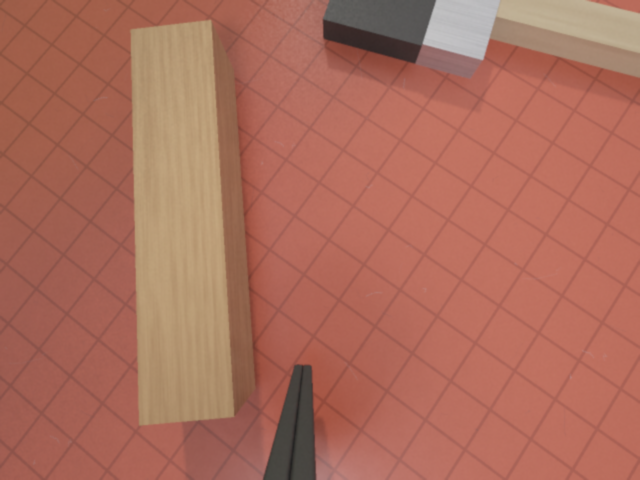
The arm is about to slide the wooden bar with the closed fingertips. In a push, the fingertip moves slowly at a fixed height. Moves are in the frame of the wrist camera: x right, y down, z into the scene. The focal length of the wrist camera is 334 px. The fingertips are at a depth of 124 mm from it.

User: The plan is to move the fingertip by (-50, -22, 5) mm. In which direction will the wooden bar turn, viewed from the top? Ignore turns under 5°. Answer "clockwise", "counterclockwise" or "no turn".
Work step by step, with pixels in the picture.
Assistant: The push goes from (303, 373) to (173, 312).
In the picture, it goes mostly left.
The center of mass is at (195, 215).
The push's line passes below the center of mass.
Pushing left, below the center of mass, turns it clockwise.
Answer: clockwise
